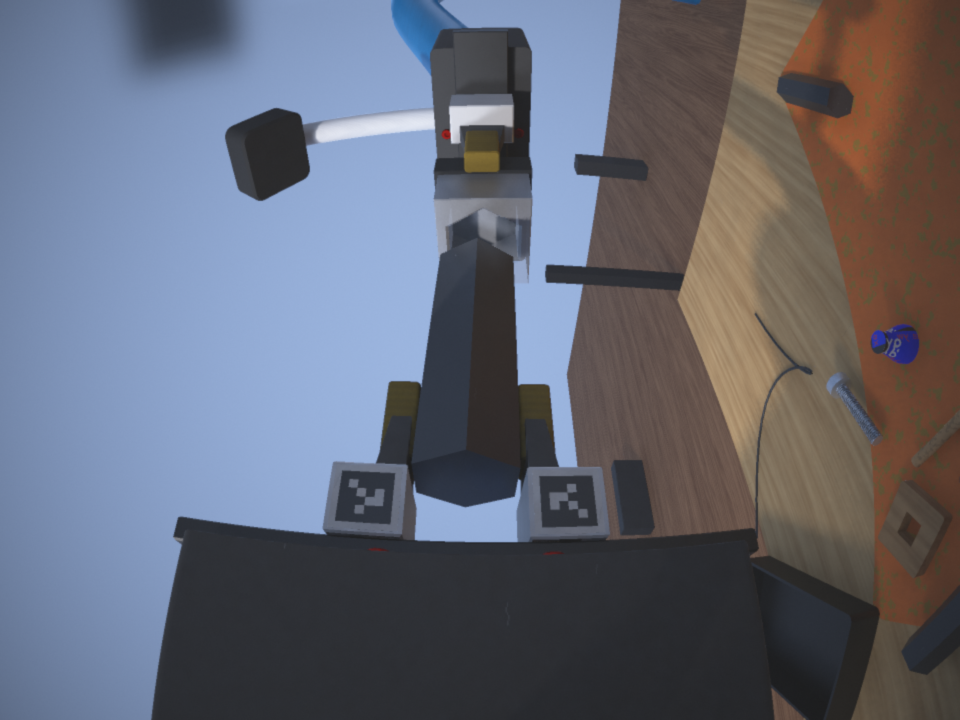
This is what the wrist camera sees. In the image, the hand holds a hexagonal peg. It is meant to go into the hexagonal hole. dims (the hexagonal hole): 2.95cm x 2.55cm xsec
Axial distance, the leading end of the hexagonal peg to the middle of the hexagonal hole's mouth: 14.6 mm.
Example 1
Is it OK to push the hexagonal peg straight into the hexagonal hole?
Not yet. Roll the hexagonal peg 3° anticlockwise, as seen from its rear end. Move the hexagonal peg 3 mm to the right and 2 mm toward the viewer. Then guide it straight in.
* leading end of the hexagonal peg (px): [476, 272]
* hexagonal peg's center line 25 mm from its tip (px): [473, 320]
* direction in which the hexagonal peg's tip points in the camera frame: [0.03, -0.73, 0.68]
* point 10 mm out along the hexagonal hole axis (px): [483, 259]
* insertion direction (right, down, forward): [0.01, -0.74, 0.67]
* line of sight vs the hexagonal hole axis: 34°
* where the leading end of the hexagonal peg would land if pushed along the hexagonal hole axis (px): [476, 248]
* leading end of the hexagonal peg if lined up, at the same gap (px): [483, 267]
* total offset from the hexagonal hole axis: 3 mm
